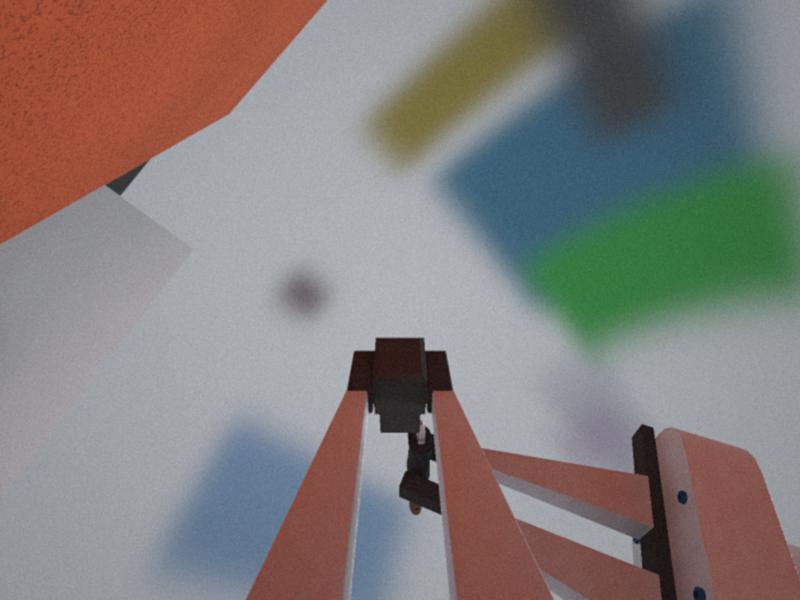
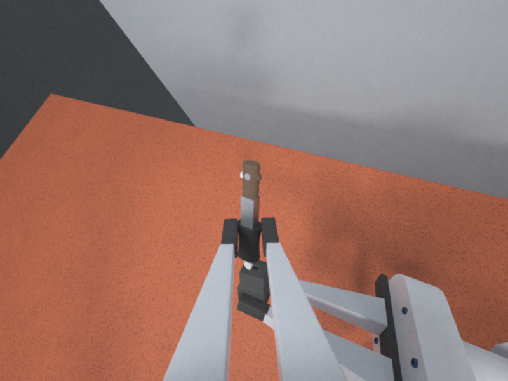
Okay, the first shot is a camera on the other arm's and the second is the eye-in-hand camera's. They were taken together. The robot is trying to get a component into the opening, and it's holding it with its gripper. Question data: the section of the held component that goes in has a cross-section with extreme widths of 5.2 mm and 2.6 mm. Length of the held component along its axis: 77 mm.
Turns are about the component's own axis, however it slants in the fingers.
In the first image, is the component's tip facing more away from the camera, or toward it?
Toward

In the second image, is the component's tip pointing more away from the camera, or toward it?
Away

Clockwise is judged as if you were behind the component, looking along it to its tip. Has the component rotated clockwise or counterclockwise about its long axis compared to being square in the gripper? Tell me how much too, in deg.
31° clockwise
